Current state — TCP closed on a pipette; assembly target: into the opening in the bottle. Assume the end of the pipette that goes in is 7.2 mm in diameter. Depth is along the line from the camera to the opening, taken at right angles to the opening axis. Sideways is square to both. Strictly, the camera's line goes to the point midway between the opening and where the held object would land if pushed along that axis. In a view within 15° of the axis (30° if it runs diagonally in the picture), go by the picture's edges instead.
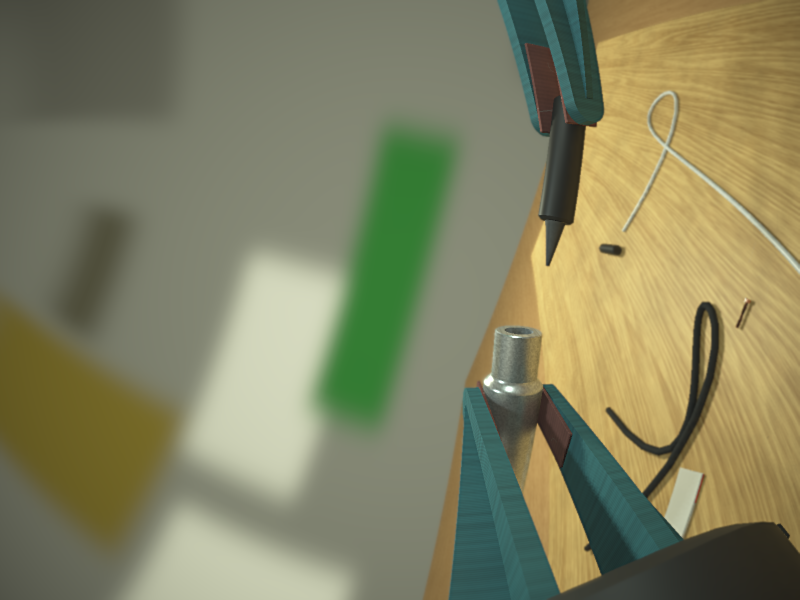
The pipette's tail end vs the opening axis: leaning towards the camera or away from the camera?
Away
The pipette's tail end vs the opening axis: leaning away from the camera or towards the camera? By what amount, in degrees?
Away, 3.8°
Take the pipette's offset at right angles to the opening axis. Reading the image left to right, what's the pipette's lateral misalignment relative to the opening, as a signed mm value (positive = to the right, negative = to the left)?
+8.1 mm
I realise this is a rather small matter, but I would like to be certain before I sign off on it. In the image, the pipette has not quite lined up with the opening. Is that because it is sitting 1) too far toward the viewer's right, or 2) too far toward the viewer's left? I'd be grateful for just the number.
1
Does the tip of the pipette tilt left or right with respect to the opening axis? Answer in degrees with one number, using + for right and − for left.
-8.0
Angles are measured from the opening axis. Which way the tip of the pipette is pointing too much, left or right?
It points too much to the left.
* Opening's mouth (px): (518, 330)
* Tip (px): (547, 266)
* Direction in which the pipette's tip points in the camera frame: [-0.17, 0.97, 0.15]
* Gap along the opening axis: 23.0 mm
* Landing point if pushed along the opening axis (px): (541, 332)
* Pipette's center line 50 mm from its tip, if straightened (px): (548, 121)
